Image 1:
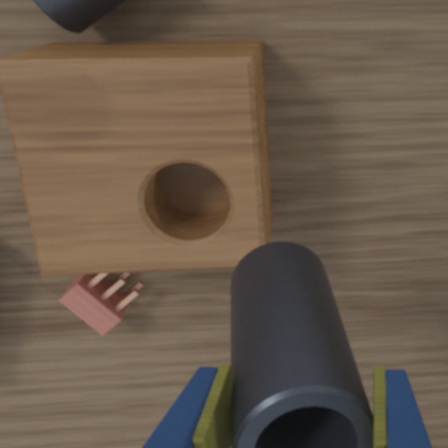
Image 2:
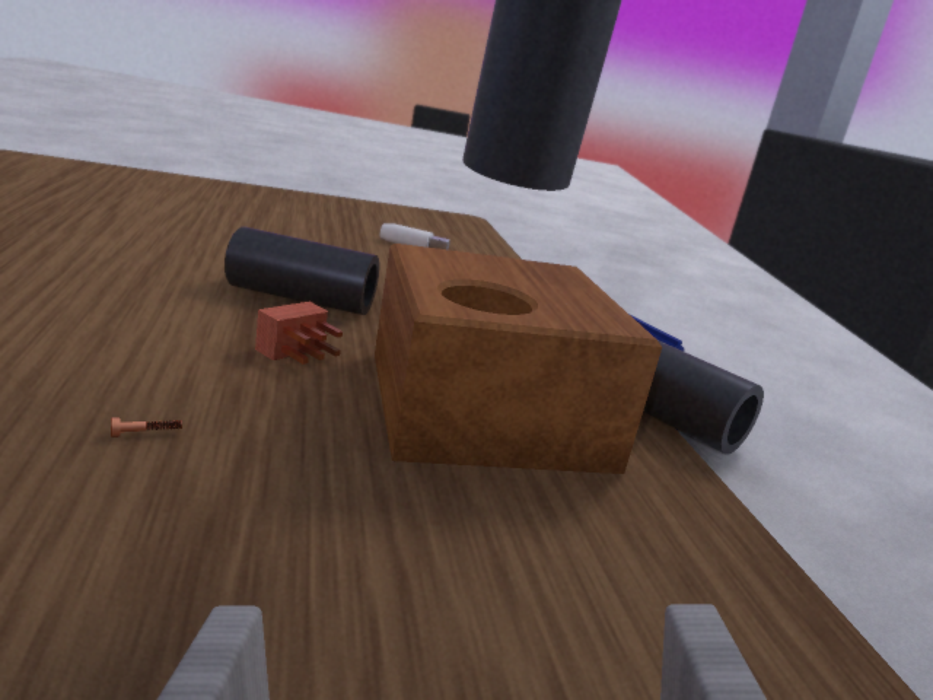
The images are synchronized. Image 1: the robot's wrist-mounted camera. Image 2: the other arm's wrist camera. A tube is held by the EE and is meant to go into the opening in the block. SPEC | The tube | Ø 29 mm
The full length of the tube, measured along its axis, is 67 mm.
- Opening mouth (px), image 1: (186, 204)
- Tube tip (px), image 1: (279, 285)
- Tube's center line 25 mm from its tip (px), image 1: (287, 331)
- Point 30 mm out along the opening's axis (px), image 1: (168, 240)
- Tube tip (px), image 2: (516, 171)
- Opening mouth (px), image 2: (487, 296)
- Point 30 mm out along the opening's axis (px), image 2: (505, 207)
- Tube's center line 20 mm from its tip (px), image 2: (535, 93)
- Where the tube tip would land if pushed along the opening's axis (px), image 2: (483, 332)
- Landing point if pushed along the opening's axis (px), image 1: (285, 223)

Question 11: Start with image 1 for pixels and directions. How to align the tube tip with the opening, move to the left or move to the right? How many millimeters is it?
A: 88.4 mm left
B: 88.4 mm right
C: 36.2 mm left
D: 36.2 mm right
C

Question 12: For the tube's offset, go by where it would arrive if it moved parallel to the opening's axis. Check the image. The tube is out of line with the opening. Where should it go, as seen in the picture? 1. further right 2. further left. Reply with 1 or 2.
2

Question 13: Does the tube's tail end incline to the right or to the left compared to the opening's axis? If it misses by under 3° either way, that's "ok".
Right

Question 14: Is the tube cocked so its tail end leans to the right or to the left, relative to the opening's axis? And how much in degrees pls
7° right

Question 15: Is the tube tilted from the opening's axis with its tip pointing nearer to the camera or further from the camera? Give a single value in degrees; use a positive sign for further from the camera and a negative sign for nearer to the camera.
3
